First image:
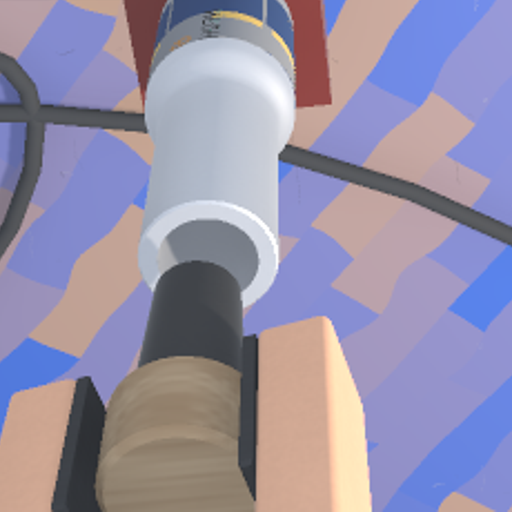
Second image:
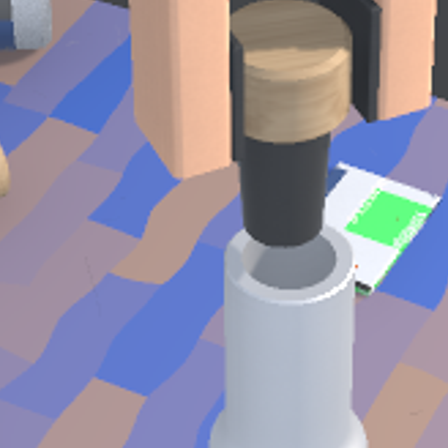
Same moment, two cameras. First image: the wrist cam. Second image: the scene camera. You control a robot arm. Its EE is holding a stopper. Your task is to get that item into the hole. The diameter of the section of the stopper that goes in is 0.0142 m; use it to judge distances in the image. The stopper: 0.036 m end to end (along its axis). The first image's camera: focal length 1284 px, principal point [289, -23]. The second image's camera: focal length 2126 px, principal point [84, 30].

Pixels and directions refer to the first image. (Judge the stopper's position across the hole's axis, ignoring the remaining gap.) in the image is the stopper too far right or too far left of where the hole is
too far left
